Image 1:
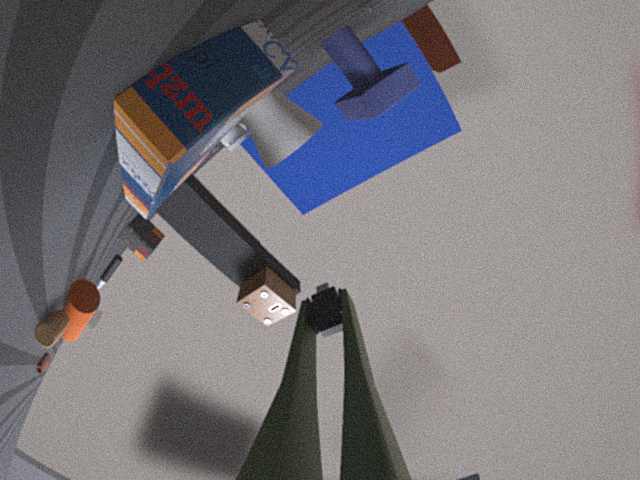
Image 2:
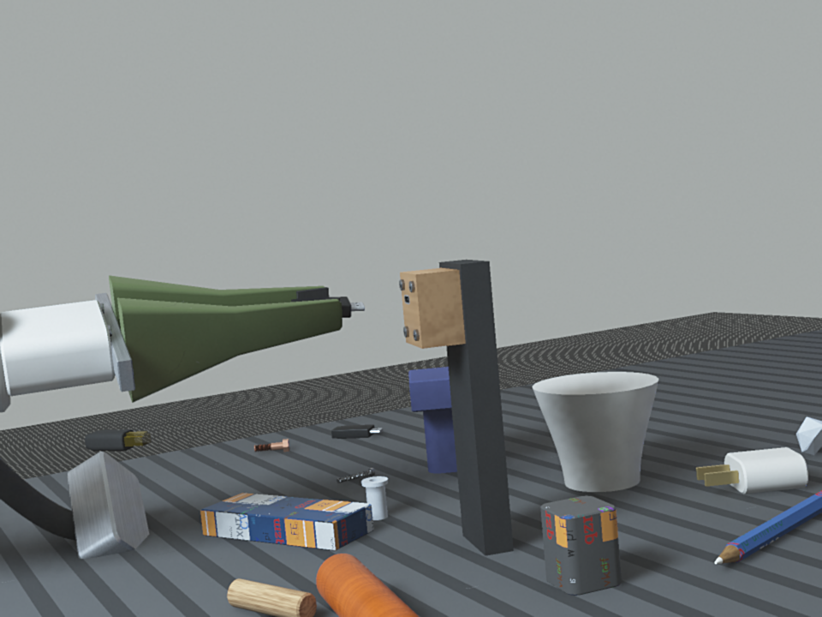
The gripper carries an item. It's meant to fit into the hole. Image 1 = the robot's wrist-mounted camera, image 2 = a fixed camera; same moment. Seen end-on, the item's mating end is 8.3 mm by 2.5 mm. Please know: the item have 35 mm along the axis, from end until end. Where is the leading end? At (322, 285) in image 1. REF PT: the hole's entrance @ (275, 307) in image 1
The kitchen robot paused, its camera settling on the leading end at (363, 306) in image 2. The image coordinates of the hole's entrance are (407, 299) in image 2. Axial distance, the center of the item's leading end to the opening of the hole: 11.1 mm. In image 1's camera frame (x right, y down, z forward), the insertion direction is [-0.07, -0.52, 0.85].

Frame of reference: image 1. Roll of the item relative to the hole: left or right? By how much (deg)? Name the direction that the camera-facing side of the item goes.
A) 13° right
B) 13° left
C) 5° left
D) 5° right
A
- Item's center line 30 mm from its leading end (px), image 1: (331, 324)
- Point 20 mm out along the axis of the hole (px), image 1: (273, 329)
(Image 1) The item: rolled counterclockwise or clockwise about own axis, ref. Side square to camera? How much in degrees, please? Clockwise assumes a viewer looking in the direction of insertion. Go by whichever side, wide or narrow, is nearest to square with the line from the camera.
Unclear from this view: somewhere between 3° counterclockwise and 32° counterclockwise. I'd look again from closer, or from another side.
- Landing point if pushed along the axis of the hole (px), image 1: (320, 273)
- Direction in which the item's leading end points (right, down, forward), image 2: [0.98, -0.03, 0.19]
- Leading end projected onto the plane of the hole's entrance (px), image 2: (385, 304)
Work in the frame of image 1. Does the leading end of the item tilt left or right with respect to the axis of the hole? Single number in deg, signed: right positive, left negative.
-5
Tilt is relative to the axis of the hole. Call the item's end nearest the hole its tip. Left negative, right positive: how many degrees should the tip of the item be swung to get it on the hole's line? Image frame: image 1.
5°
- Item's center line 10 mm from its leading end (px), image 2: (343, 307)
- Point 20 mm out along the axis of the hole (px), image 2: (363, 304)
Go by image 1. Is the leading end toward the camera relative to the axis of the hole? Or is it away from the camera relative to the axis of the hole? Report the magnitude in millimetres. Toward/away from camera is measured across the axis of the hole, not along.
Toward, 31.4 mm
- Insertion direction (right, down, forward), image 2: [0.96, -0.11, 0.24]
